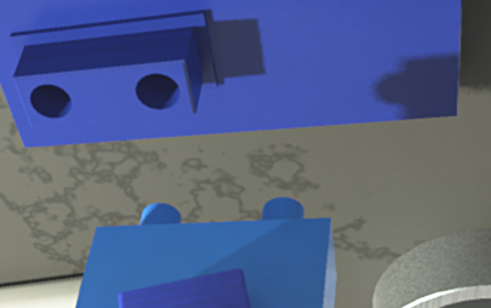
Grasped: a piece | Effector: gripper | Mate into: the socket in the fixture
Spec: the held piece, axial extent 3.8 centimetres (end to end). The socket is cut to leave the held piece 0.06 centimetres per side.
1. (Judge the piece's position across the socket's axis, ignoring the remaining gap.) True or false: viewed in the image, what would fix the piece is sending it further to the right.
False
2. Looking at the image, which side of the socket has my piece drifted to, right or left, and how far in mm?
Right, 21.5 mm
